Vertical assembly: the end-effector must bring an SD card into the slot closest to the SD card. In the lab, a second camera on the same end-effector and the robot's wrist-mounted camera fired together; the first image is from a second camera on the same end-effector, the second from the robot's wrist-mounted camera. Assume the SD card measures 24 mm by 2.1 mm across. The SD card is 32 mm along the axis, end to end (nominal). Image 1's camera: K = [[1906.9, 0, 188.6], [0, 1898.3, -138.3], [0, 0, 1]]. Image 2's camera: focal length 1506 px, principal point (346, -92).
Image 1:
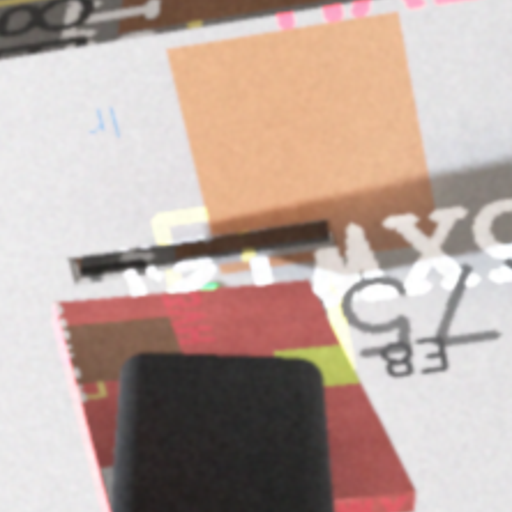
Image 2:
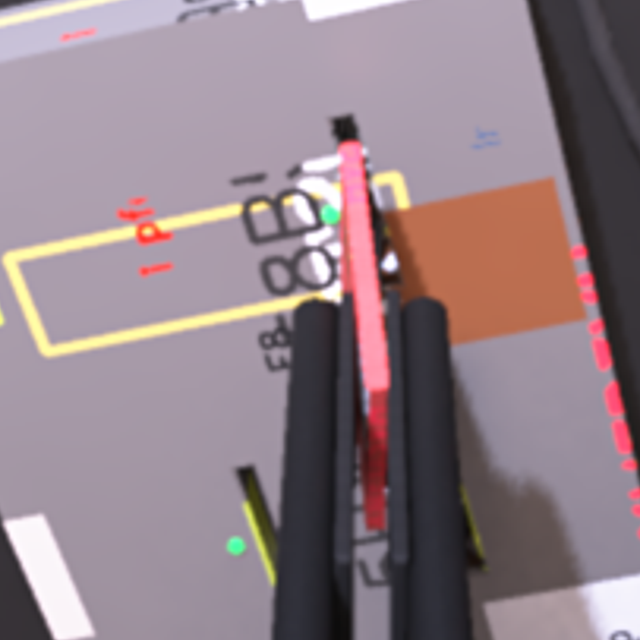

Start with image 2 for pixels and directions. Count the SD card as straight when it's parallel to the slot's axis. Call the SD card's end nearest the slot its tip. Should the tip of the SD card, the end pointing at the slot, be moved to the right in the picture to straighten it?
Yes

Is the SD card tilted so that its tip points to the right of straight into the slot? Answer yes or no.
no

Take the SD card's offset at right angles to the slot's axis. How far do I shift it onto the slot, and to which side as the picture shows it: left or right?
2.1 mm to the right

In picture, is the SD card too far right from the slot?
No

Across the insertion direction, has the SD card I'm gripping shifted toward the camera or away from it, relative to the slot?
It has shifted toward the camera.

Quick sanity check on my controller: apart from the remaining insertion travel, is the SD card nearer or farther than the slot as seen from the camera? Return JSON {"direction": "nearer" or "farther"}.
{"direction": "nearer"}

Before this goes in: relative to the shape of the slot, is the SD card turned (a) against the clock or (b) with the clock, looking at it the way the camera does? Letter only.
b

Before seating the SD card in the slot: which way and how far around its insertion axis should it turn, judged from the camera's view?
counterclockwise 14°

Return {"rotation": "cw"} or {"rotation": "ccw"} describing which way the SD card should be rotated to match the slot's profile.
{"rotation": "ccw"}

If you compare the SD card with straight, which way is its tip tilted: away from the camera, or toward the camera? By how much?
Toward the camera, 14 degrees
